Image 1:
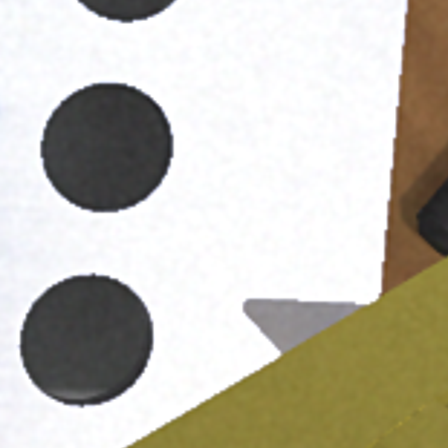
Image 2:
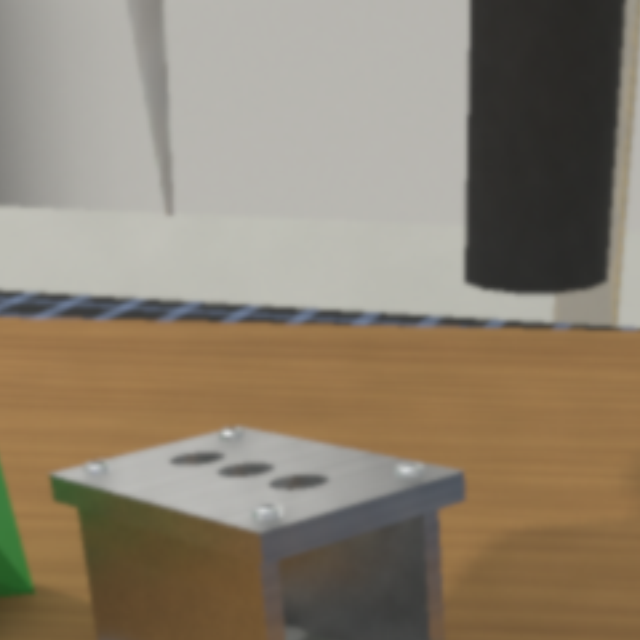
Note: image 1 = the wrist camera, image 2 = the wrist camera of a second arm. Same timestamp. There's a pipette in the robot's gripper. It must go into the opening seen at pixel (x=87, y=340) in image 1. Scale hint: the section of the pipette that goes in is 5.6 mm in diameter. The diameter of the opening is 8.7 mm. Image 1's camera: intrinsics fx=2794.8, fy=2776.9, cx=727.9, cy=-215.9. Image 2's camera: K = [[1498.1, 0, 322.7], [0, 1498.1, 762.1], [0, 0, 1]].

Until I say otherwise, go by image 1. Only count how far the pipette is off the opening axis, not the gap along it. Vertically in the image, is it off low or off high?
High
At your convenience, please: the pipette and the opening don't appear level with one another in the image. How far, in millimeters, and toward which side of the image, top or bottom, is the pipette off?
Toward the top, 5.2 mm
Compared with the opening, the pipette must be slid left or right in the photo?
Left
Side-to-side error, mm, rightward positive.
4.0 mm
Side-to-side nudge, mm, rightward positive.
-4.0 mm
